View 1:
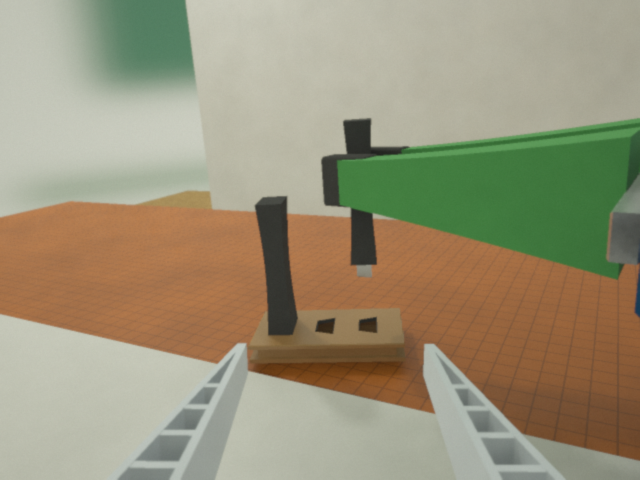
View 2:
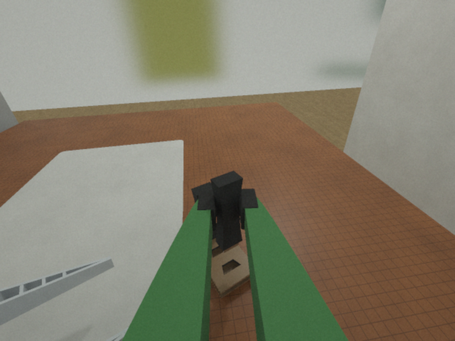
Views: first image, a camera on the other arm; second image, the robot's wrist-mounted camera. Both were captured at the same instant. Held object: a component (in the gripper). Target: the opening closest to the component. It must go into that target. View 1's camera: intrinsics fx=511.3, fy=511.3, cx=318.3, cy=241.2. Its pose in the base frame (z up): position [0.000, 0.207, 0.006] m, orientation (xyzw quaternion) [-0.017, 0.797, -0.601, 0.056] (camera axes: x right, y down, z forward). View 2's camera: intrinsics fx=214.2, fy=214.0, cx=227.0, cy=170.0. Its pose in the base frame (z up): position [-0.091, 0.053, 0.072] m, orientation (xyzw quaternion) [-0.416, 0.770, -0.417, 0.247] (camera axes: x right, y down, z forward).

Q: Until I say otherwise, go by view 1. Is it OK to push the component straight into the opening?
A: Yes. It's lined up and straight, so guide it straight in.
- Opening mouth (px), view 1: (367, 324)
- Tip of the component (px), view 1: (364, 272)
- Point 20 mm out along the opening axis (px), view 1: (366, 282)
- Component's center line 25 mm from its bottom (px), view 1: (362, 216)
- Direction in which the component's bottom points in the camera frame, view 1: [0.07, 0.96, 0.27]
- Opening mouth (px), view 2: (230, 265)
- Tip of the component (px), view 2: (229, 246)
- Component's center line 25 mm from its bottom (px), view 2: (228, 223)
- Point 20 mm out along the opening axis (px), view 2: (229, 250)
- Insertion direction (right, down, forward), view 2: [0.03, 0.85, 0.53]
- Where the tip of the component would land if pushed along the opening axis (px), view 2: (230, 265)
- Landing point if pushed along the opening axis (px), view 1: (367, 324)
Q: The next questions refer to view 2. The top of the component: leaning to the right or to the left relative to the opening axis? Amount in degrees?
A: 0°
